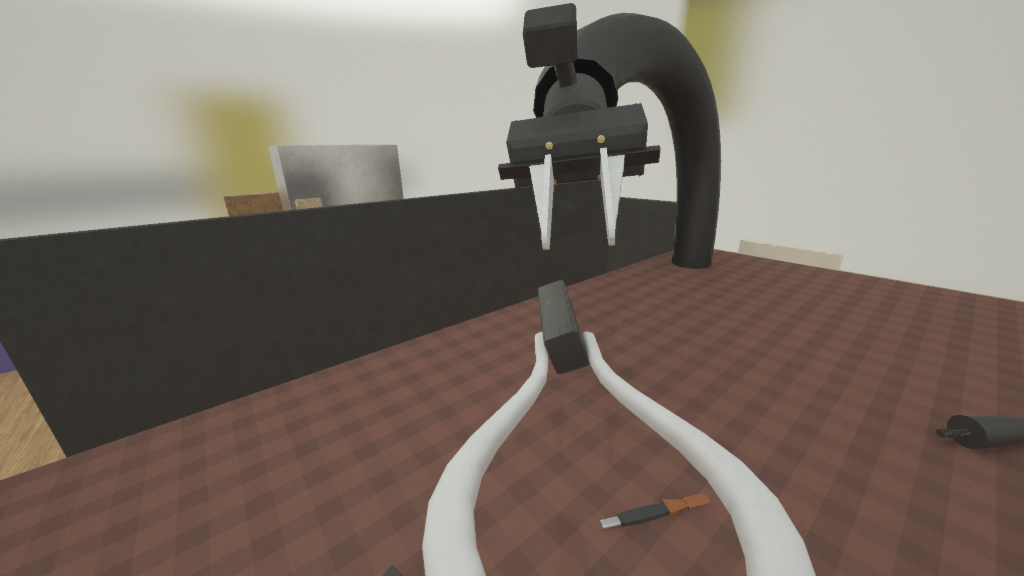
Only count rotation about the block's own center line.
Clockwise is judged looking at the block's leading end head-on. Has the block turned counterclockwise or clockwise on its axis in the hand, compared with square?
Clockwise

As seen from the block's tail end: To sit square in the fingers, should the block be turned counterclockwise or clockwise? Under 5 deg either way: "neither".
Clockwise

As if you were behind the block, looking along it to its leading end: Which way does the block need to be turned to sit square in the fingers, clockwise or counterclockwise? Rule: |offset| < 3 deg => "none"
Clockwise
